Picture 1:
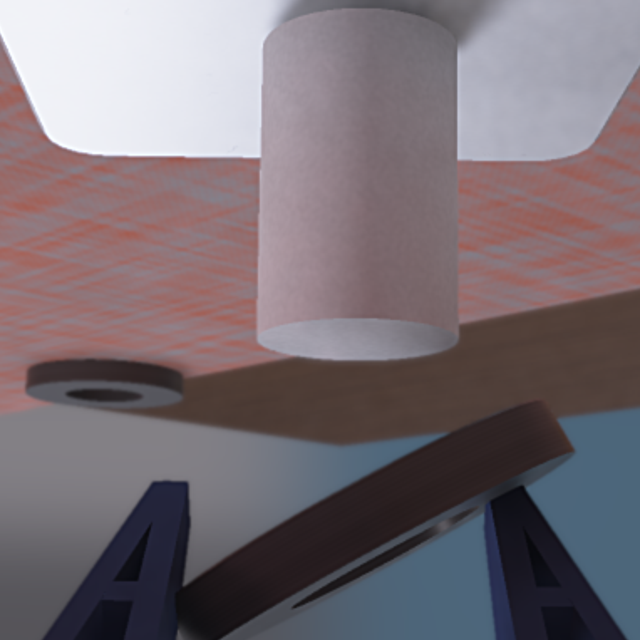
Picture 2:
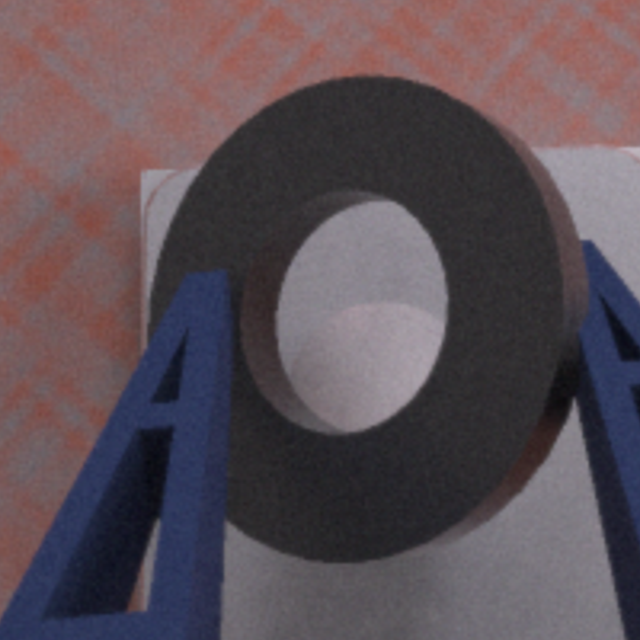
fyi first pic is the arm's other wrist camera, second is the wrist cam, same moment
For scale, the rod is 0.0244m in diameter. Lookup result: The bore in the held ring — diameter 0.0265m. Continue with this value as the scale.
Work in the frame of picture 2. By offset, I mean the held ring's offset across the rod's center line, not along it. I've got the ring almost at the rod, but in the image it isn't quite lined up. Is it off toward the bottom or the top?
top

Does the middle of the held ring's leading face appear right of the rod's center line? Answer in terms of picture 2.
no

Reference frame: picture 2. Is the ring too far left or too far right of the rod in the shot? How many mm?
Left, 0.8 mm

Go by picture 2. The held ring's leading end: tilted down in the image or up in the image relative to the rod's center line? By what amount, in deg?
2.9 degrees up

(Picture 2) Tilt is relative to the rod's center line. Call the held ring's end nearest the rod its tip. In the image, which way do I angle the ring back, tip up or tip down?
Tip down

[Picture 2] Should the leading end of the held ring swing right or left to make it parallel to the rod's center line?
left

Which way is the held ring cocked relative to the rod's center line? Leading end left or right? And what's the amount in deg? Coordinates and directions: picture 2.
28.8 degrees right
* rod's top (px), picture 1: (357, 340)
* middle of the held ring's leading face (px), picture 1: (356, 505)
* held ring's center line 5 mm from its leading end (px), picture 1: (376, 540)
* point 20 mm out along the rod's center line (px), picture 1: (356, 505)
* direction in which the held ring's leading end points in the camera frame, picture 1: [-0.47, -0.86, 0.18]
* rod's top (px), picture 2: (382, 398)
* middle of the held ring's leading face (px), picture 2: (373, 315)
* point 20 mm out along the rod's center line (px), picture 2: (379, 380)
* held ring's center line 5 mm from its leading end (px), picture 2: (351, 311)
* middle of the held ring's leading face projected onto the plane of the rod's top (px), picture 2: (377, 339)
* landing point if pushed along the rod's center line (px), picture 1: (357, 353)
